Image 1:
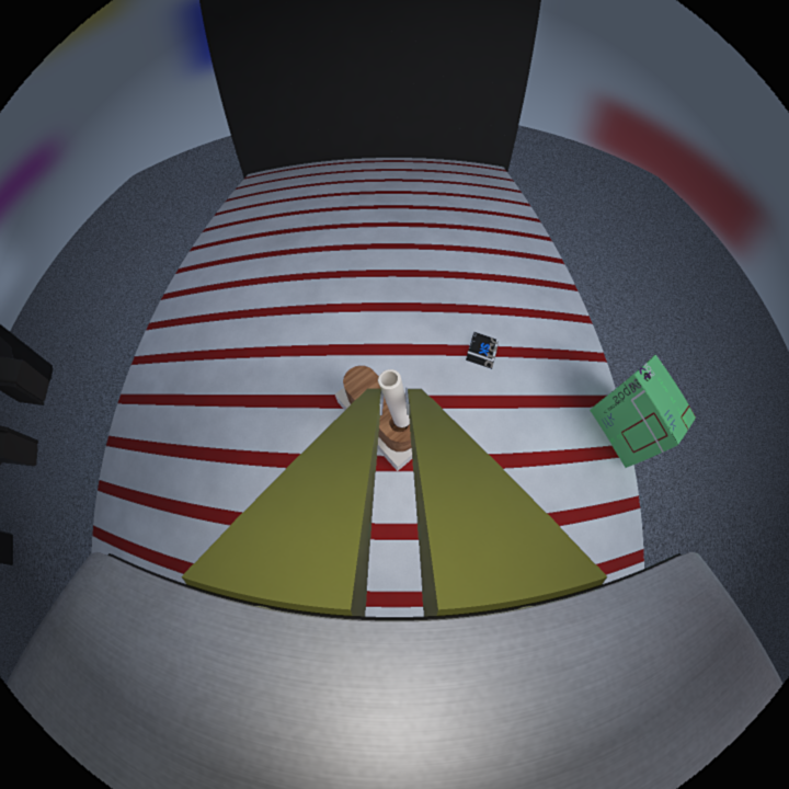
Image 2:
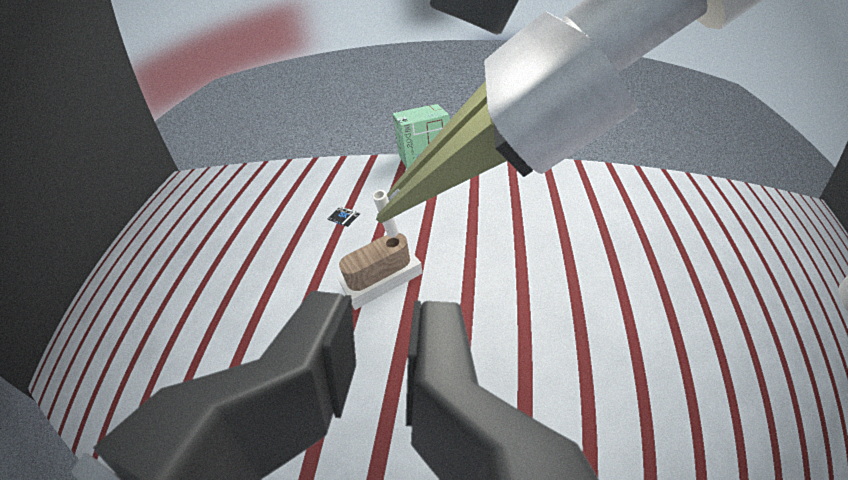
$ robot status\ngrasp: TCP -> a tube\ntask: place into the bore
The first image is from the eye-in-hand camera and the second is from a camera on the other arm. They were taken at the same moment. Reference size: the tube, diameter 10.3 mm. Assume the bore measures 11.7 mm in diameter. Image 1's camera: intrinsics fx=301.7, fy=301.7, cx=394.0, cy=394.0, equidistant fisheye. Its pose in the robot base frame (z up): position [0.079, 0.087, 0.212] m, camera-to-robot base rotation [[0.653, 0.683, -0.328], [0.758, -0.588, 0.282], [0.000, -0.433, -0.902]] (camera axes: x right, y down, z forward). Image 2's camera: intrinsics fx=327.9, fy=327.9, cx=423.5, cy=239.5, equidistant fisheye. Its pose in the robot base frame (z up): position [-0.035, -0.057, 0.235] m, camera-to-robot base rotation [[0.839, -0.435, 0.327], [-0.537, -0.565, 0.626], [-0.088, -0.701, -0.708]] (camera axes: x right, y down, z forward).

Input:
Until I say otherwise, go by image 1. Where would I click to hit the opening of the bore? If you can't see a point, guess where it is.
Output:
(399,422)
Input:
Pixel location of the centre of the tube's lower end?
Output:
(402,418)
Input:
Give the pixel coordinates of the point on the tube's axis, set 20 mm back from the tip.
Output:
(397,403)
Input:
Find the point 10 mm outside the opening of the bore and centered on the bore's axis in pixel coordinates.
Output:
(399,416)
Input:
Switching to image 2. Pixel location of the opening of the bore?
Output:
(392,242)
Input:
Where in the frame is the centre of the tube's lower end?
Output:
(392,232)
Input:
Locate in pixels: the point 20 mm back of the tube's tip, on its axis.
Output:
(387,217)
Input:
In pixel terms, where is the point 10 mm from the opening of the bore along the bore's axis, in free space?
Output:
(390,234)
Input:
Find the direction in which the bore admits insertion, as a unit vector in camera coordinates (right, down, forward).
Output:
[0.09, 0.70, 0.71]
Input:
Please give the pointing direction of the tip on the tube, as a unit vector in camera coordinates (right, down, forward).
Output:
[0.15, 0.59, 0.80]
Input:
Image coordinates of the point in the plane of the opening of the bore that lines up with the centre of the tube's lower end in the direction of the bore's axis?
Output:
(394,240)
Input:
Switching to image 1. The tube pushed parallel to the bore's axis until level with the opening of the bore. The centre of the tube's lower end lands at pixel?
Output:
(401,424)
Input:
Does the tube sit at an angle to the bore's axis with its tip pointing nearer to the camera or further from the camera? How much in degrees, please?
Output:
2 degrees nearer
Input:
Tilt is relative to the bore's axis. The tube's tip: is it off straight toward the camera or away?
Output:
Toward, by 2°.
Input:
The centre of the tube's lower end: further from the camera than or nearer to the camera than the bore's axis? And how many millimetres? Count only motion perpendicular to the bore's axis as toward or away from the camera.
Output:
1.4 mm nearer
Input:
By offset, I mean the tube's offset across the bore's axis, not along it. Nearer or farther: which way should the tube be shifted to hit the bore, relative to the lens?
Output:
Farther
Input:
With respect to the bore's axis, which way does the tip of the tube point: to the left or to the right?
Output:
Right
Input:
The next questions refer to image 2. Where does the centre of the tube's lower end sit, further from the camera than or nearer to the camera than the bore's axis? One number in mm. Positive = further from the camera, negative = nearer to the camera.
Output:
1.1
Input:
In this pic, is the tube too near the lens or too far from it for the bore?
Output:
Too far
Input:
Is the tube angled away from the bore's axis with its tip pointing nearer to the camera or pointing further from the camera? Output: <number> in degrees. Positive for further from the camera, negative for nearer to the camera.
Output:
7
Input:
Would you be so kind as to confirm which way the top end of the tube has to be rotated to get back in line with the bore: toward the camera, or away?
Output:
Away
